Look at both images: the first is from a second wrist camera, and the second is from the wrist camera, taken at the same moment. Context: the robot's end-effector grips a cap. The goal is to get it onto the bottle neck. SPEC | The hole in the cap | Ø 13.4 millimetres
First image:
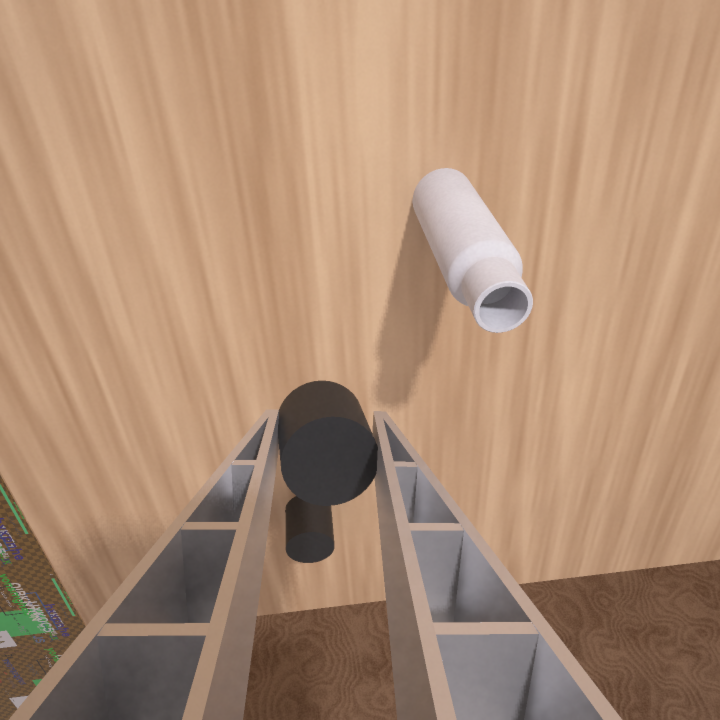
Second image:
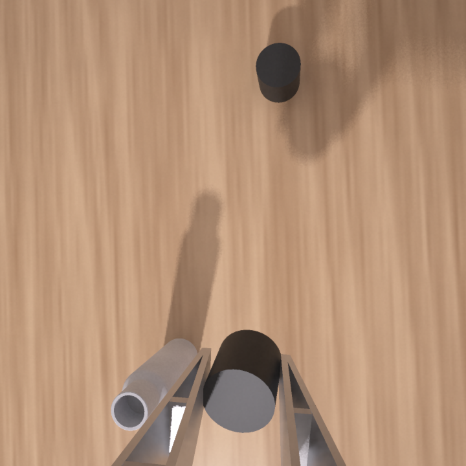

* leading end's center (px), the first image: (320, 420)
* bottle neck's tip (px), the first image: (503, 308)
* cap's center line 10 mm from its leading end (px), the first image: (325, 441)
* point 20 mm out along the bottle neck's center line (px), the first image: (536, 366)
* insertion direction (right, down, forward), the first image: [-0.10, -0.59, 0.80]
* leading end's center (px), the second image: (250, 357)
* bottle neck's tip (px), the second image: (129, 411)
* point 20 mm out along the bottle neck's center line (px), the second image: (99, 443)
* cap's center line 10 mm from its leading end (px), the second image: (244, 379)
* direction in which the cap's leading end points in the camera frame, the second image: [0.20, -0.28, 0.94]
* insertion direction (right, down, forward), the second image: [0.14, 0.02, 0.99]
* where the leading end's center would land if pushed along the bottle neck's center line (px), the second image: (252, 351)
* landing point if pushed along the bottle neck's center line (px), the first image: (318, 400)
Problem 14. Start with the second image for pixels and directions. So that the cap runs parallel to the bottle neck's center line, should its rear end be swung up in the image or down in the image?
up
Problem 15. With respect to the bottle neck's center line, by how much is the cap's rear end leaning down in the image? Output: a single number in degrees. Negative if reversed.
17
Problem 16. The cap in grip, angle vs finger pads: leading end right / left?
right
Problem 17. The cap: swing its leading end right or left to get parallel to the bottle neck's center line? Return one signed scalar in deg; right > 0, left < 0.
-4
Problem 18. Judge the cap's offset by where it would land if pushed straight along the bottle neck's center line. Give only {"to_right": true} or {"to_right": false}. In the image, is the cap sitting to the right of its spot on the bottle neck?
{"to_right": true}
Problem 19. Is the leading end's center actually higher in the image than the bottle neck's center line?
yes
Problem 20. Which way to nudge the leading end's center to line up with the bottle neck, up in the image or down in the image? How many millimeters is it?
20.3 mm down
